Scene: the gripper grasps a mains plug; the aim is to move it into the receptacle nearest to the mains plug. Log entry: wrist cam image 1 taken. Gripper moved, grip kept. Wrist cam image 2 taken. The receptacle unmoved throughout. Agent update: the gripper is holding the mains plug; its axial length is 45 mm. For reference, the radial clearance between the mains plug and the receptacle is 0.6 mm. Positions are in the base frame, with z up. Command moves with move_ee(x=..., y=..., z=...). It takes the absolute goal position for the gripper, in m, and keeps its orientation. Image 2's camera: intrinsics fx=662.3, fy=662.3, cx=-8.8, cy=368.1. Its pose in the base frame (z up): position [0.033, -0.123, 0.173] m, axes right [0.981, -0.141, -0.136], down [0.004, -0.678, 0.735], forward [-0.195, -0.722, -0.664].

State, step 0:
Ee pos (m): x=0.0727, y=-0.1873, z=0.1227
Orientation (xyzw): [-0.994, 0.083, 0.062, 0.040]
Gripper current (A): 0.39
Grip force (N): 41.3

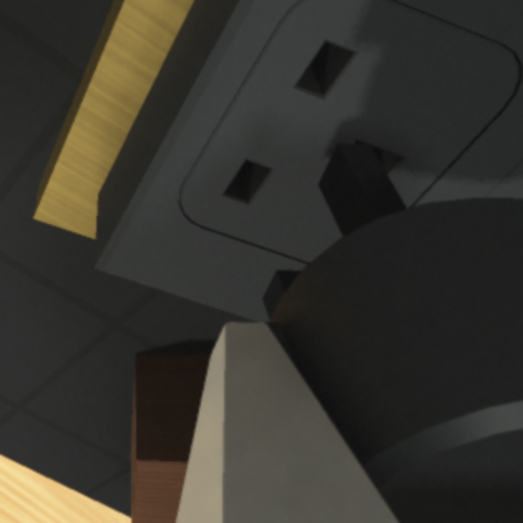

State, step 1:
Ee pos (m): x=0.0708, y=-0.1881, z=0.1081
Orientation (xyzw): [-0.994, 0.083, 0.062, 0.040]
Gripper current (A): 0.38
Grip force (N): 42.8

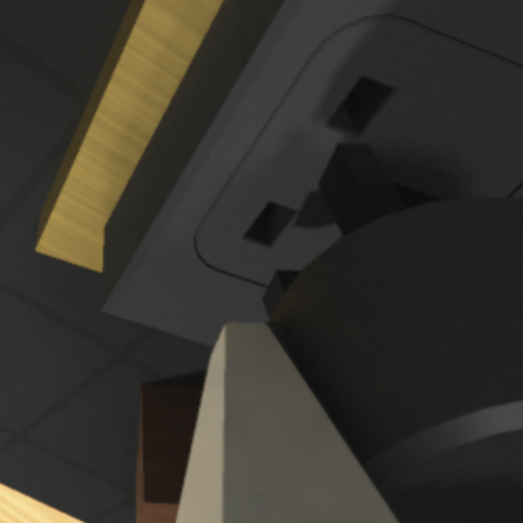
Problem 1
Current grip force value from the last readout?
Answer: 42.8 N
